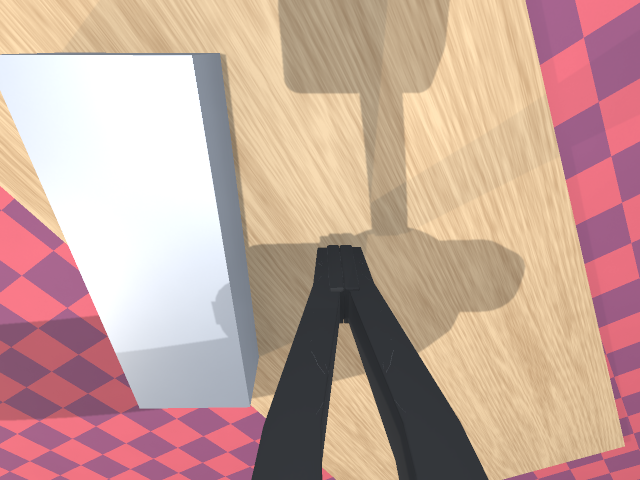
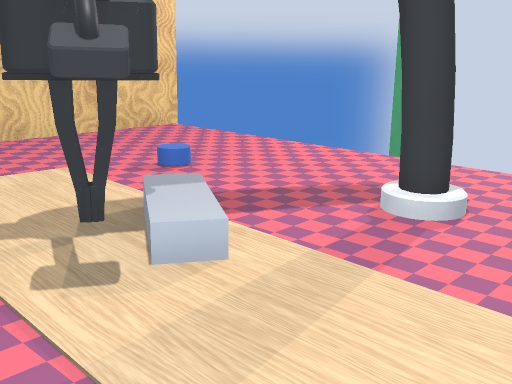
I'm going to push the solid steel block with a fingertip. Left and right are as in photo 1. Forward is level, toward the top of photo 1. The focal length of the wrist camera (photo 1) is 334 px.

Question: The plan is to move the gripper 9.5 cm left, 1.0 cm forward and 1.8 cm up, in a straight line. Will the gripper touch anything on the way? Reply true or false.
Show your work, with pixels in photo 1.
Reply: Path of the gripper's tip: (338, 261) to (116, 267)
Height above the table: 1.3 cm to 3.1 cm
After 3.7 cm, a finger hits the solid steel block at (226, 268).
Answer: true

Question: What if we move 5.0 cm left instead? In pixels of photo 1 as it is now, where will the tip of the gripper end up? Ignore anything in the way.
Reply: (234, 262)
